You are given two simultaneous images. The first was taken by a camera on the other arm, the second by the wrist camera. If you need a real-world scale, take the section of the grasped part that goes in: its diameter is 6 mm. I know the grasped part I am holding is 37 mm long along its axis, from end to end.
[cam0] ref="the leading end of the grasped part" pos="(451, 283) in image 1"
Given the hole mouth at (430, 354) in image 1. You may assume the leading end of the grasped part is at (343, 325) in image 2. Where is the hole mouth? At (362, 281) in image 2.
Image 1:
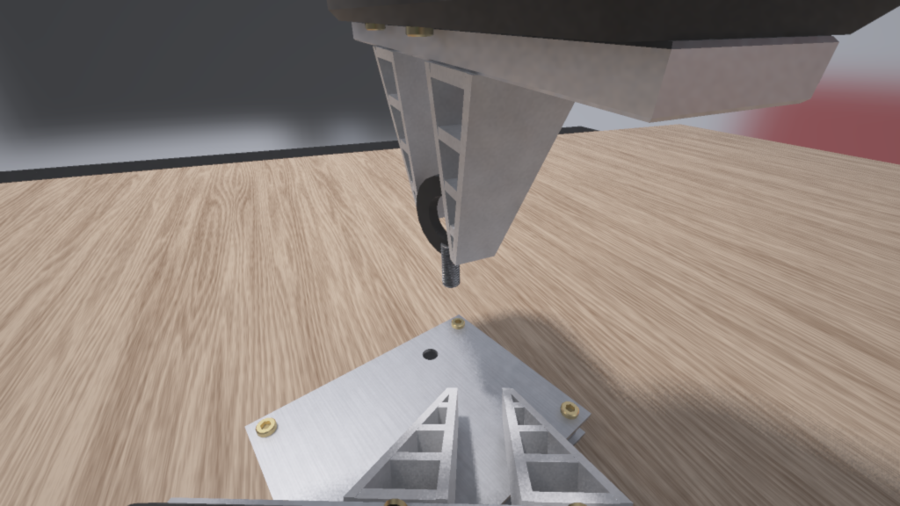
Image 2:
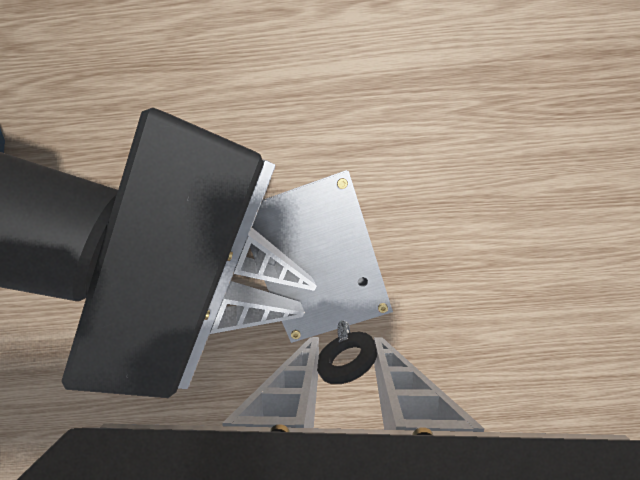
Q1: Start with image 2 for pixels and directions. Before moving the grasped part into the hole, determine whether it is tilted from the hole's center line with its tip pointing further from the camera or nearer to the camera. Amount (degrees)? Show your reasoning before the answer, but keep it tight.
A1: If it were straight, the grasped part would be seen about 33° from end-on
It's seen about 30° from end-on
Its back end leans 33 - 30 = 3° nearer to the camera, so its tip points further from the camera
Answer: 3 degrees further
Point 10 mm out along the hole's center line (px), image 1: (430, 336)
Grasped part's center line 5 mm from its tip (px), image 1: (450, 270)
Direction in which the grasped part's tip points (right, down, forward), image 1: [0.02, 0.86, 0.52]
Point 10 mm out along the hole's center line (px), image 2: (365, 288)
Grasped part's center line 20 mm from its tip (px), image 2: (345, 350)
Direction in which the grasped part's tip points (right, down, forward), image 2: [0.01, -0.21, 0.98]
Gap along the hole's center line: 45.3 mm
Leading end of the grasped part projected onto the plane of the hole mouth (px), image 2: (338, 285)
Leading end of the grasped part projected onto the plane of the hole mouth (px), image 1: (448, 380)
